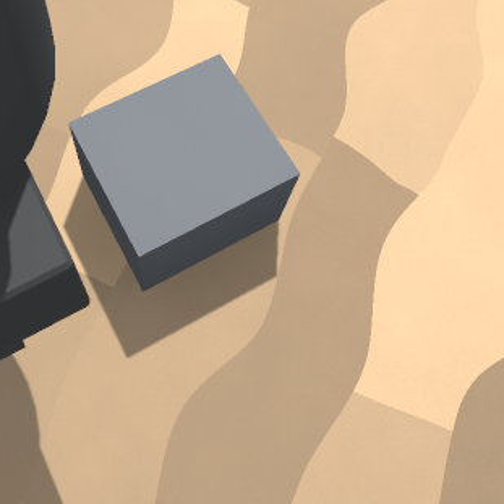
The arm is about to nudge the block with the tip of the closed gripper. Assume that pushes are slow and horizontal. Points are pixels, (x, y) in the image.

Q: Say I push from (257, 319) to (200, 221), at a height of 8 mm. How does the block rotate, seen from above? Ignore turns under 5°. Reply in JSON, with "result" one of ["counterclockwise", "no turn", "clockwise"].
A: {"result": "no turn"}

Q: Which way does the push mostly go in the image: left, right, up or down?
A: up
